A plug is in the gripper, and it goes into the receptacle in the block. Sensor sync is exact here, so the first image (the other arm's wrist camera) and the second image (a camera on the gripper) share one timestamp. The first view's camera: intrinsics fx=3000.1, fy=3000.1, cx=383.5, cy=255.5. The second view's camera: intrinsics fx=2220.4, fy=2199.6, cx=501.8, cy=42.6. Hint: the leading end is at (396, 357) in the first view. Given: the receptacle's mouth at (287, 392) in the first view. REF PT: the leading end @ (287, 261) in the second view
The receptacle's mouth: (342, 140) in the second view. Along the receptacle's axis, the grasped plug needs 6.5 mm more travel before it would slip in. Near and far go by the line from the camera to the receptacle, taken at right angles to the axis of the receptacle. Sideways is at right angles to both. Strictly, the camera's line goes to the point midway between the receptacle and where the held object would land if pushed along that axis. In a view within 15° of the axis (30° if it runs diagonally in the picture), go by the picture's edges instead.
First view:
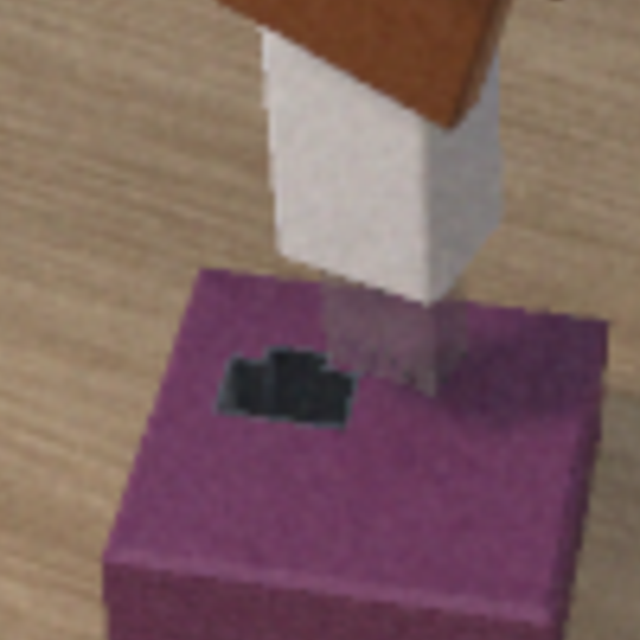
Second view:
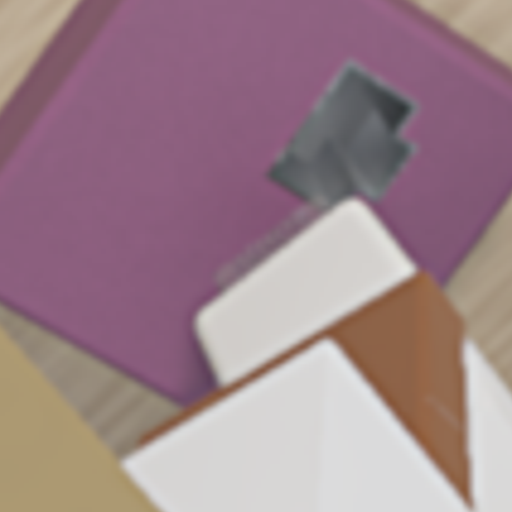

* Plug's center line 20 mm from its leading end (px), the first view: (388, 195)
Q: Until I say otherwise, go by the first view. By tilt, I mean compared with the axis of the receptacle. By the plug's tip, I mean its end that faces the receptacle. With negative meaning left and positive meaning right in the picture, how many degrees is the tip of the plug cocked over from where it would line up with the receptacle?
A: 3°
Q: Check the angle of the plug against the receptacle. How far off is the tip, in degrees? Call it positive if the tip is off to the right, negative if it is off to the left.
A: +3°
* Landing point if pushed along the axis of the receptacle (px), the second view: (277, 235)
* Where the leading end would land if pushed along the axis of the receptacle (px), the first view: (396, 405)
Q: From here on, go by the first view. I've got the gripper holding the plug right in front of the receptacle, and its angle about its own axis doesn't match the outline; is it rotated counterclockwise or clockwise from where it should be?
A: It's rotated 18° clockwise from where it should be.
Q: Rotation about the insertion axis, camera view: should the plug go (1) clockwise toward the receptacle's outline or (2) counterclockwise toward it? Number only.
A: 2
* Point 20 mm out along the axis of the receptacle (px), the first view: (284, 238)
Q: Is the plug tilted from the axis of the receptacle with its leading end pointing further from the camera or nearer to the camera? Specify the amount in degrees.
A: 1° nearer
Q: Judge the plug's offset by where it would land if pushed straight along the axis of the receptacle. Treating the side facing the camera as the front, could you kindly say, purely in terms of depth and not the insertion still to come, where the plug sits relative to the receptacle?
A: In front of it
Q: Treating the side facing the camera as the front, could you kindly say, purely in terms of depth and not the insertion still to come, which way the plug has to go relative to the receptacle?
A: Toward the back
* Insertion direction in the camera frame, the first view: [-0.01, 0.74, 0.67]
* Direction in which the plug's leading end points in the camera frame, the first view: [0.04, 0.75, 0.66]
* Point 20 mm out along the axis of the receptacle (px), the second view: (385, 213)
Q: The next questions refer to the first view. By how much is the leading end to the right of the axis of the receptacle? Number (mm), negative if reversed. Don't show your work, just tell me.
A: +10.5
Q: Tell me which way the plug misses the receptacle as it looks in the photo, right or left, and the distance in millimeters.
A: Right, 10.5 millimeters
